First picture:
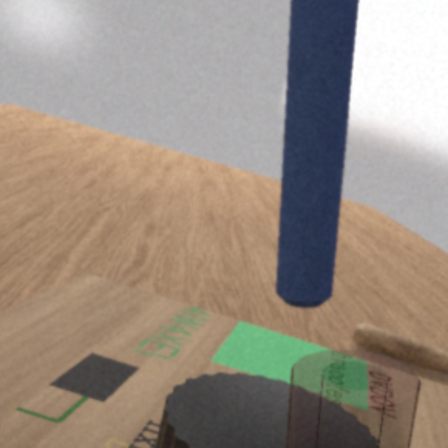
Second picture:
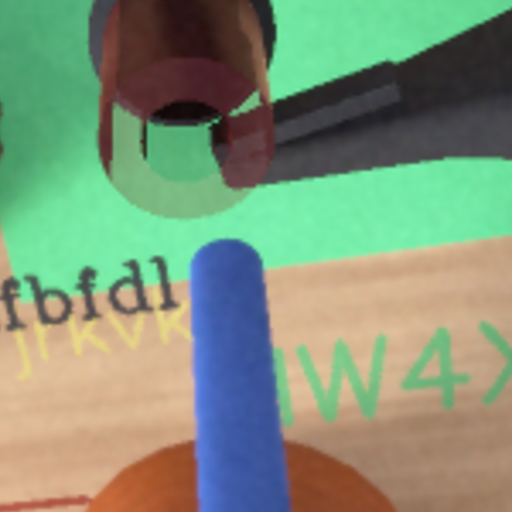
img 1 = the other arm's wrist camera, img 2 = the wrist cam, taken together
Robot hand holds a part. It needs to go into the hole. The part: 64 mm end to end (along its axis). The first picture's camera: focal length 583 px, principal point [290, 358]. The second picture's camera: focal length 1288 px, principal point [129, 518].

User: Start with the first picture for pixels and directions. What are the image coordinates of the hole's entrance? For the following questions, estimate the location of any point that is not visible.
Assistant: [355, 375]
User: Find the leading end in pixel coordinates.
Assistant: [303, 302]
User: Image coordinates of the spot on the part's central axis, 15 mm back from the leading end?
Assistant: [313, 167]
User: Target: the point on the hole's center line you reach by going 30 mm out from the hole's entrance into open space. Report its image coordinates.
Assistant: [385, 115]
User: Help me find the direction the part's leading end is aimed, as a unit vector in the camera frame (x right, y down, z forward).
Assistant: [-0.06, 0.91, 0.40]
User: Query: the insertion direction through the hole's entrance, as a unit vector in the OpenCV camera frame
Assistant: [-0.06, 0.91, 0.40]
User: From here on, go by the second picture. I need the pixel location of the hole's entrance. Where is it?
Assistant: [186, 142]
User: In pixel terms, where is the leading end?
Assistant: [225, 262]
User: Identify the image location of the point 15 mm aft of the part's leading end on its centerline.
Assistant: [233, 369]
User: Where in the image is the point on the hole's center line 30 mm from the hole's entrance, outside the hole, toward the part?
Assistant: [195, 347]
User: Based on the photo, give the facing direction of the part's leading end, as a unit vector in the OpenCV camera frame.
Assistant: [0.01, -0.71, 0.70]
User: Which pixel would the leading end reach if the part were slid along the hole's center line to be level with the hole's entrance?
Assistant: [221, 204]
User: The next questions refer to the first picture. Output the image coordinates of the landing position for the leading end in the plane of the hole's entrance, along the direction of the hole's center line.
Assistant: [297, 375]
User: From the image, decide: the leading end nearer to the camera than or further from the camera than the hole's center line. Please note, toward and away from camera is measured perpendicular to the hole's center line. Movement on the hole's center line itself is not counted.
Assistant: Nearer
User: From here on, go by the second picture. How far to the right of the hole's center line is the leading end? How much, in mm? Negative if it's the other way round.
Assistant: 3
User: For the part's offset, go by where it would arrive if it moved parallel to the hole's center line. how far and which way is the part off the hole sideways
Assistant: 3 mm right
